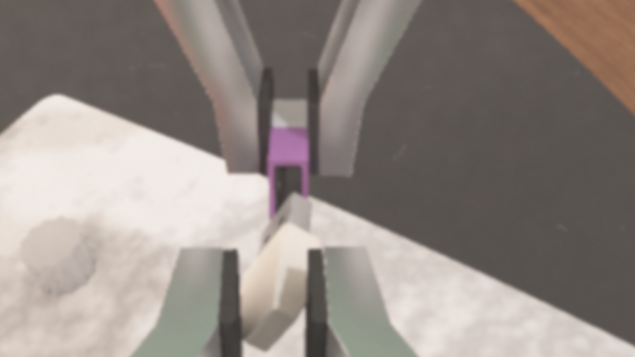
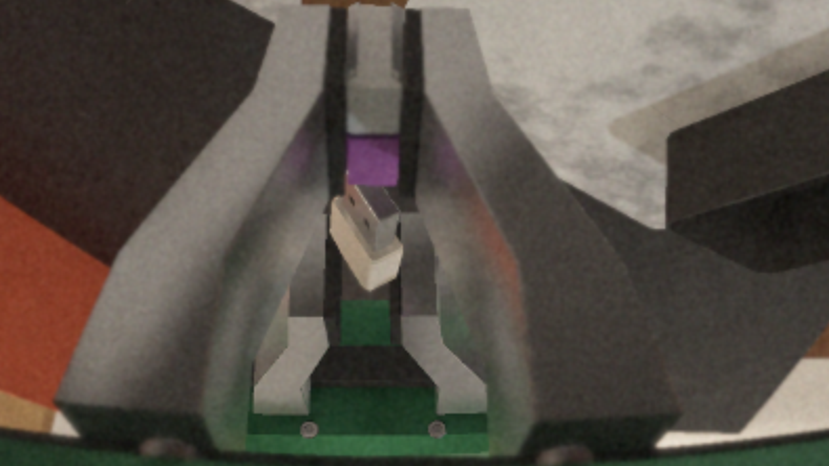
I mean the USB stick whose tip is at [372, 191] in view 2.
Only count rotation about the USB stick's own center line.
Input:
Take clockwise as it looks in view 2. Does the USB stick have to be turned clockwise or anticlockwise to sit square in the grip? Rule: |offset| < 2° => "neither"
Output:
Clockwise

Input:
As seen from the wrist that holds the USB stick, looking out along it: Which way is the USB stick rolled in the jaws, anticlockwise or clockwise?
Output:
Clockwise

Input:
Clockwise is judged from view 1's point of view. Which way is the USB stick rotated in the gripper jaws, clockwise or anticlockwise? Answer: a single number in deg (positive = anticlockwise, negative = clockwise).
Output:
-31
